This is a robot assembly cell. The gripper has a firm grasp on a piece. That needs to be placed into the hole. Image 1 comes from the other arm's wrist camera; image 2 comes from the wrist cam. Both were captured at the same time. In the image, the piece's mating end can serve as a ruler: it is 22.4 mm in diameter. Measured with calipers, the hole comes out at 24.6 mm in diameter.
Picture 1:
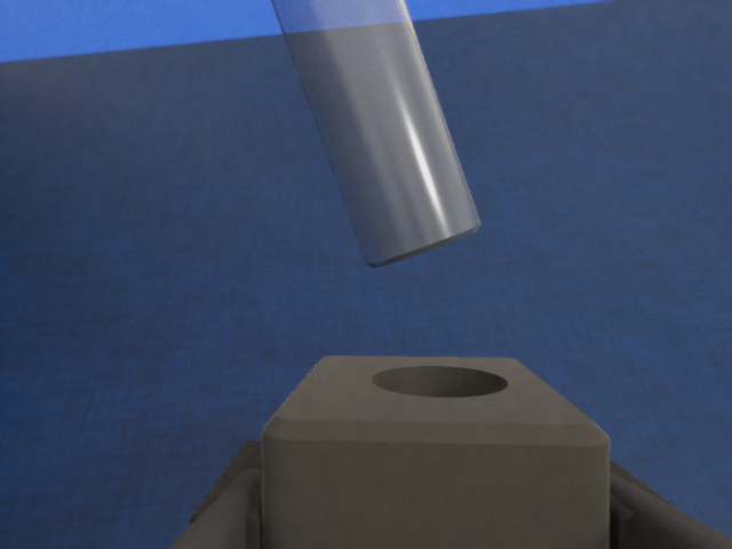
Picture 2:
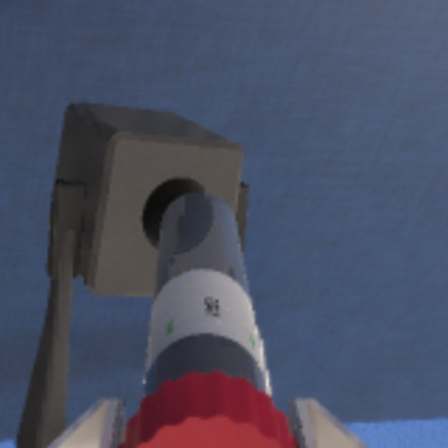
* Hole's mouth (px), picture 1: (438, 379)
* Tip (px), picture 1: (424, 249)
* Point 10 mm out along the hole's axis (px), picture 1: (438, 324)
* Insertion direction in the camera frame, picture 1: [0.00, 1.00, 0.02]
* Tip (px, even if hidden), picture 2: (198, 229)
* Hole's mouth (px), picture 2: (178, 215)
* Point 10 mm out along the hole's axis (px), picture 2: (189, 224)
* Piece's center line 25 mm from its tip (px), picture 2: (199, 258)
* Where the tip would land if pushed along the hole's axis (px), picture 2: (172, 207)
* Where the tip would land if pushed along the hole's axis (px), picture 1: (423, 376)
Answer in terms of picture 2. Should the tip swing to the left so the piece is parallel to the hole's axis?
Yes
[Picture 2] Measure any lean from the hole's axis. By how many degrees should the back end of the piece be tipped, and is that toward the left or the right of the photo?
20°, toward the right.
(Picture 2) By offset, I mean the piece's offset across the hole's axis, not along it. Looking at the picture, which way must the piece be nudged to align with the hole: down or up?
Down
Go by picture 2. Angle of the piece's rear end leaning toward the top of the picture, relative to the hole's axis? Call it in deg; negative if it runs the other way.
0
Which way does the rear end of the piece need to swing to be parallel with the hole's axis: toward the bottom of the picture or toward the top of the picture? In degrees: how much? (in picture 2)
0°
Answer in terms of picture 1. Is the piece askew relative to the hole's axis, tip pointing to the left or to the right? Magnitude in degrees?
19° right
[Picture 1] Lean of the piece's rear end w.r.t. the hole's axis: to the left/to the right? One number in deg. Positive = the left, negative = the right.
19
